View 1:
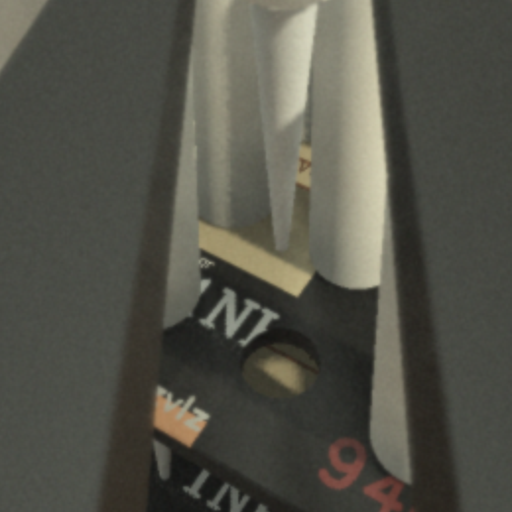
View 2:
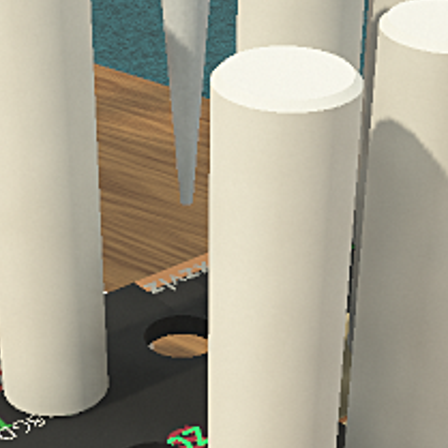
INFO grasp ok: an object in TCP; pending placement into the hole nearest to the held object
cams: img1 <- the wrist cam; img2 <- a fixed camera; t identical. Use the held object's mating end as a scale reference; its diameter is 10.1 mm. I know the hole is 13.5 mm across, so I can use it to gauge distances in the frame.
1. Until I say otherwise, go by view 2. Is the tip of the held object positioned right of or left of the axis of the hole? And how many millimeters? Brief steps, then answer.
Bottom at [186, 201], hole at [182, 335]
Gap along the axis ≈ 26.6 mm
Pushed straight in, it lands at [187, 337]
Its miss has a component of 4.9 px right
Scale that way ≈ 5.67 px/mm
Offset = 4.9 / 5.67 = 0.9 mm
=> right, 0.9 mm
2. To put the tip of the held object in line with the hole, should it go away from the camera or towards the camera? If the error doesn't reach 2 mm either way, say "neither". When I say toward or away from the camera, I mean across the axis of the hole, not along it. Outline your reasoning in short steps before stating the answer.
View 2: bottom at [186, 201], hole at [182, 335]
View 1: bottom at [281, 246], hole at [280, 362]
Let g be the gap along the axis, d the offset away from view 2's camera, and s the offset to the right in view 2
s ≈ 0.9 mm
In view 2 it looks 22.0 mm out along the axis: 0.84 g + 0.55 d = 22.0
In view 1 it looks 0.1 mm across the axis (right is positive): -0.93 d - 0.36 s = 0.1
Solving: g = 26.5 mm, d = -0.5 mm
=> neither
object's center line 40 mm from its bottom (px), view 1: [283, 48]
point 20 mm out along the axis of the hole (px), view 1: [281, 280]
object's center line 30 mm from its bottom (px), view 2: [185, 25]
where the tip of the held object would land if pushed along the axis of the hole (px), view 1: [280, 357]
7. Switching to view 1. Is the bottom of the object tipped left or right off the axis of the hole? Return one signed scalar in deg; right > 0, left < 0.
0
